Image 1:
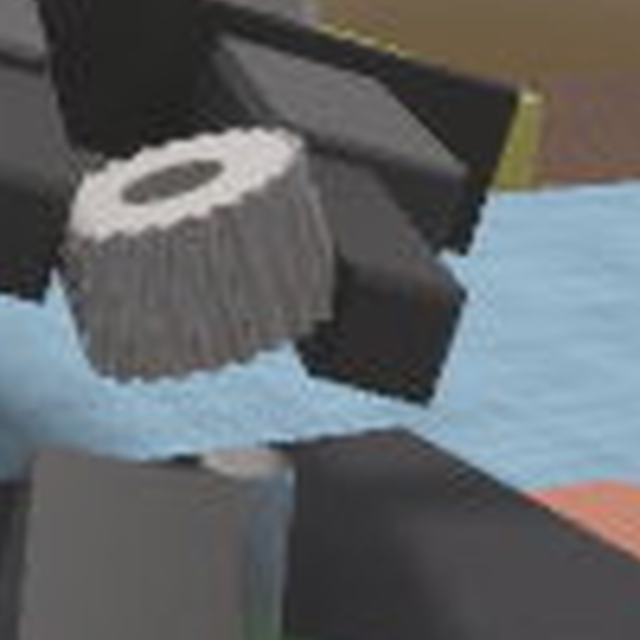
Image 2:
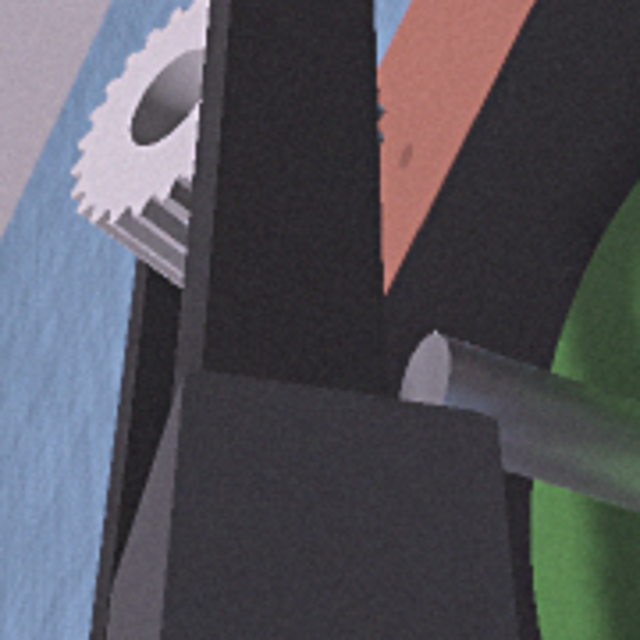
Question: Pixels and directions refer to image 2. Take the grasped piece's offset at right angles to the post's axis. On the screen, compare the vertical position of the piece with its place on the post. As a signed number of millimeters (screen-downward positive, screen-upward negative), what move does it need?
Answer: +12.2 mm

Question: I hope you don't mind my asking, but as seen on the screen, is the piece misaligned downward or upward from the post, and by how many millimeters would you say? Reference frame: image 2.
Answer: Upward, 12.2 mm

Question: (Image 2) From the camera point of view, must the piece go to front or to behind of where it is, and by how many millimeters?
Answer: To front, 2.8 mm

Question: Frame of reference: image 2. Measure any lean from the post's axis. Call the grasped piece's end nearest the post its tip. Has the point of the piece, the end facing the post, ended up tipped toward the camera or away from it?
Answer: Away from it

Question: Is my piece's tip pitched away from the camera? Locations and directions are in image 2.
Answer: Yes.

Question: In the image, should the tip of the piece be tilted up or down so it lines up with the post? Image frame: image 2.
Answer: up

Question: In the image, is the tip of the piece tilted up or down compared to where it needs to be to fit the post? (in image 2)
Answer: down
